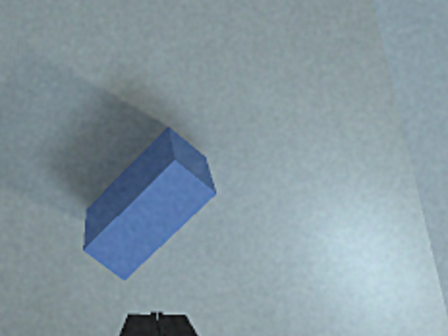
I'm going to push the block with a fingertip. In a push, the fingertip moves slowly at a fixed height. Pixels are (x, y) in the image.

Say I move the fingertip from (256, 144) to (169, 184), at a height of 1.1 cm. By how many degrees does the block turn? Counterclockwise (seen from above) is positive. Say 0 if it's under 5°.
0
